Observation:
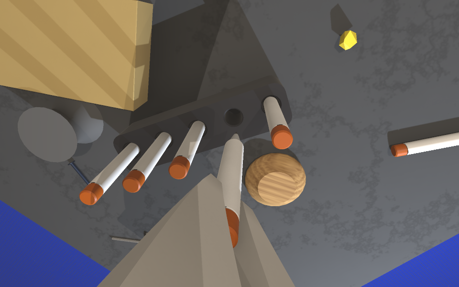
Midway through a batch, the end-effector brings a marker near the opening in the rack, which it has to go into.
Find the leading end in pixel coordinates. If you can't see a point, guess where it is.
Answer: [236, 132]
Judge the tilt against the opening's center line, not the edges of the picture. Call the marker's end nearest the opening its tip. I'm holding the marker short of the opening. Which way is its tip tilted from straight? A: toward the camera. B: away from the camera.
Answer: B
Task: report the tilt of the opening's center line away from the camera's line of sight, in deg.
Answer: 18
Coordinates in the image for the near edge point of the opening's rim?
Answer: [234, 109]
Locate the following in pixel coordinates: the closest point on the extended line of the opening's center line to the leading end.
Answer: [231, 134]
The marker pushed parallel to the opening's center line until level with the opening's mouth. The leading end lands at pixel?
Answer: [237, 115]
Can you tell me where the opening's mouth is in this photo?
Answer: [233, 117]
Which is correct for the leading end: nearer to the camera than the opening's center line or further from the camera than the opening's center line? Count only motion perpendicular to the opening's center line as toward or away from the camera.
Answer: nearer
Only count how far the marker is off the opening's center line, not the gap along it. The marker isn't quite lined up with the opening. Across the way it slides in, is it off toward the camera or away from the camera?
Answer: toward
